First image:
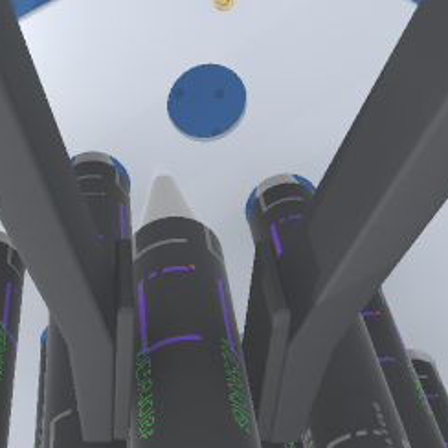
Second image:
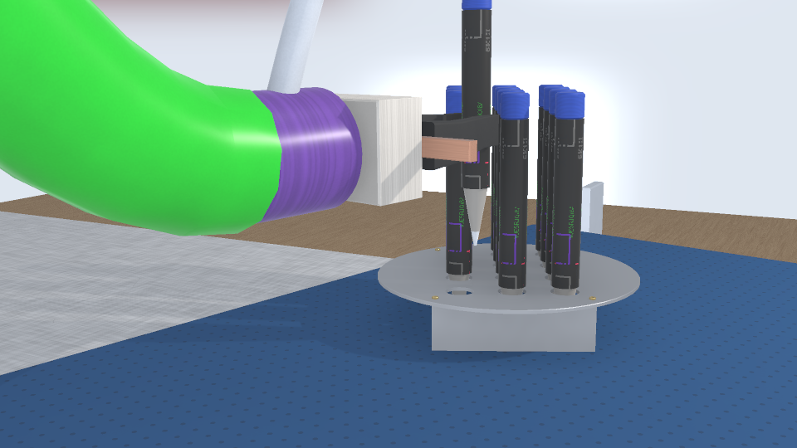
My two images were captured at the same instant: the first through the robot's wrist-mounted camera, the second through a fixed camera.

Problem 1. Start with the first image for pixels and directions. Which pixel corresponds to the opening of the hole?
[207, 103]
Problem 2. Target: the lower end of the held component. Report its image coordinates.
[161, 166]
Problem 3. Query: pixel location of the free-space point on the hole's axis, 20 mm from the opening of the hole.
[216, 144]
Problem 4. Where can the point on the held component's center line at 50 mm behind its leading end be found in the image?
[178, 314]
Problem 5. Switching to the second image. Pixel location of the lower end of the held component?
[475, 245]
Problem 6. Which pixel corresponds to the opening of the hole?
[459, 291]
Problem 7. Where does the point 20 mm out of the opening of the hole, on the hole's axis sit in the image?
[459, 258]
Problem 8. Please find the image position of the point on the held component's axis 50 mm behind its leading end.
[475, 160]
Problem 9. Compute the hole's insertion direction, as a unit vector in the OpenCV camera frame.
[0.01, 0.98, 0.20]
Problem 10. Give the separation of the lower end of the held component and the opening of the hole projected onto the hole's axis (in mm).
30 mm
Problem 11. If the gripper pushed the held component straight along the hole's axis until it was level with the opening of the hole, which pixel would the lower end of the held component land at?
[474, 294]
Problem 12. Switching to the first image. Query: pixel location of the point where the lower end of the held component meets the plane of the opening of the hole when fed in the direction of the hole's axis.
[153, 103]
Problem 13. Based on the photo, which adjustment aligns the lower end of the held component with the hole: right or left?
right
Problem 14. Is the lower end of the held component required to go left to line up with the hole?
no
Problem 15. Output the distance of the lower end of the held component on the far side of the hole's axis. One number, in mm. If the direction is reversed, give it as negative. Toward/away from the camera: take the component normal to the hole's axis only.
-3
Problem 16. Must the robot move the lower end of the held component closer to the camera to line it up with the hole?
no
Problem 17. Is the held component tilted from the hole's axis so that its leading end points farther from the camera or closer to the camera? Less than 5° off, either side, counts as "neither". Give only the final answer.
neither
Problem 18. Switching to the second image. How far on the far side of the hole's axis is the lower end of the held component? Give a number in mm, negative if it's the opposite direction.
-7
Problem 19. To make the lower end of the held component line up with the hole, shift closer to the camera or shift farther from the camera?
farther
